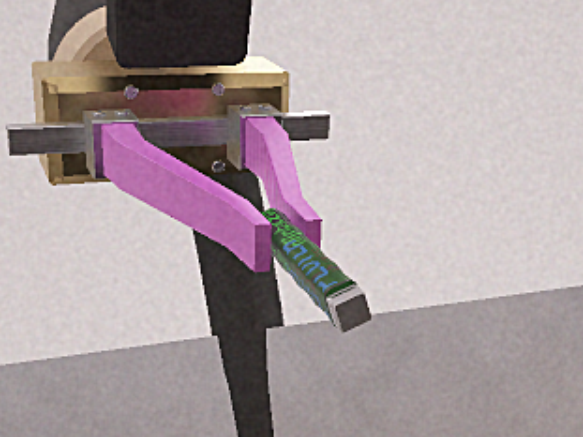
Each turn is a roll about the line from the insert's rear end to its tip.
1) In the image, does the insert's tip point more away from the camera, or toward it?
Toward
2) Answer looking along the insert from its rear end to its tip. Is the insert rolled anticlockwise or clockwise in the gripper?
Clockwise
